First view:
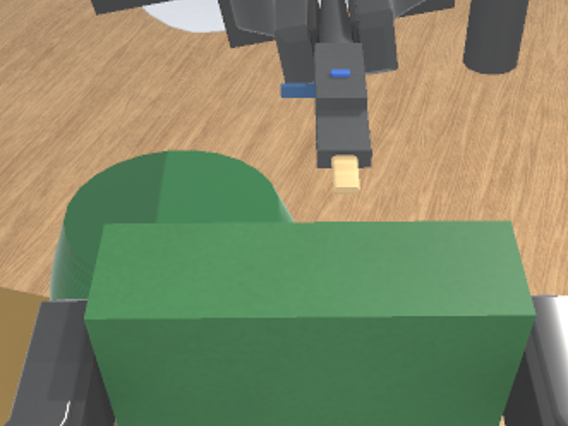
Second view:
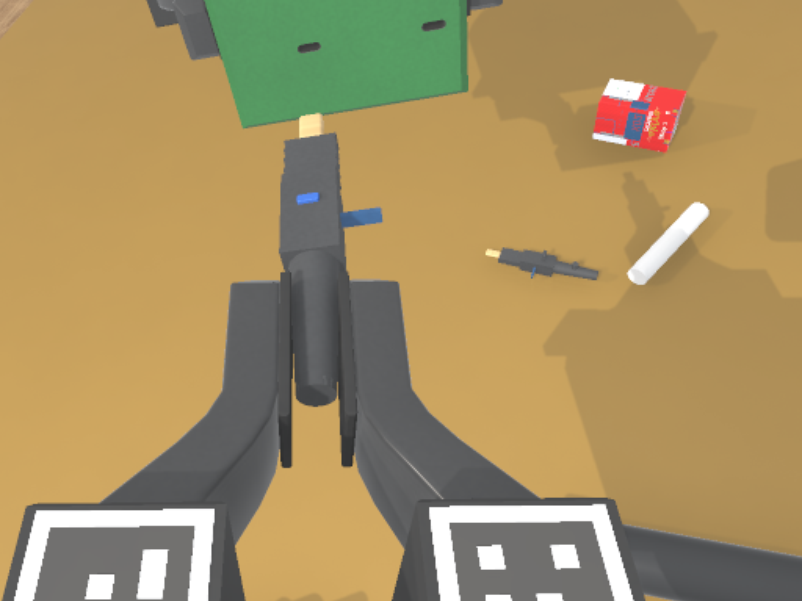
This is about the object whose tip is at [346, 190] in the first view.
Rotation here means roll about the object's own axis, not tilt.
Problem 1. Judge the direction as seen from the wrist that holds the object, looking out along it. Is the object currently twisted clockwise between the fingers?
No

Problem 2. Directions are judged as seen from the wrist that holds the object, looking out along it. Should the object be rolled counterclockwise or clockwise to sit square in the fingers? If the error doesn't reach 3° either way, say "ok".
Clockwise

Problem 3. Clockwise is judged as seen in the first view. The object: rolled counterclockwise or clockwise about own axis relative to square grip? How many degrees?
Clockwise, 10°
